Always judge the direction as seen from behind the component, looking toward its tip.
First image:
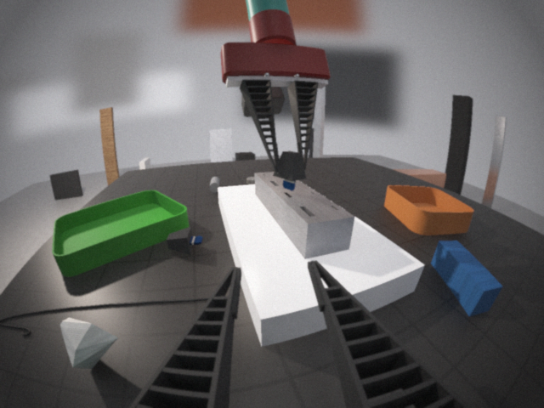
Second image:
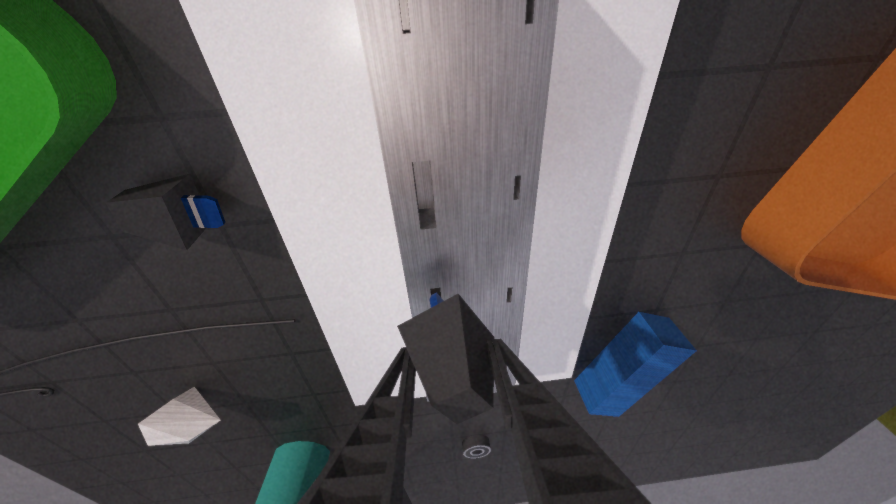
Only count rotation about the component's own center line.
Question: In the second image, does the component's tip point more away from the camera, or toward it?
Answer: away
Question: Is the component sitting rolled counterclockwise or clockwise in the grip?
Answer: counterclockwise
